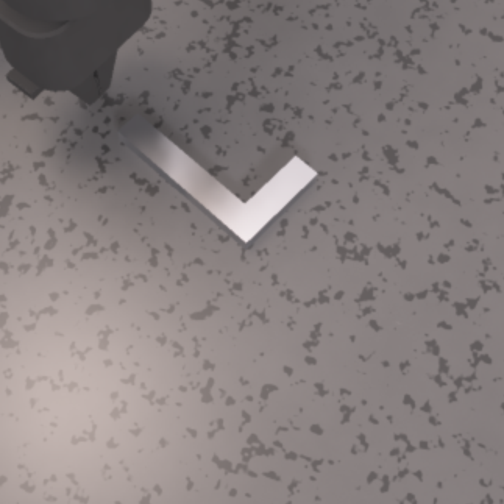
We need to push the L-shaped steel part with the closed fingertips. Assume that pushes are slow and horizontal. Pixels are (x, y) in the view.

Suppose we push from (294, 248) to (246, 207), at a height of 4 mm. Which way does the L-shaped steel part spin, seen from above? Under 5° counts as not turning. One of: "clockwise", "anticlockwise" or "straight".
straight
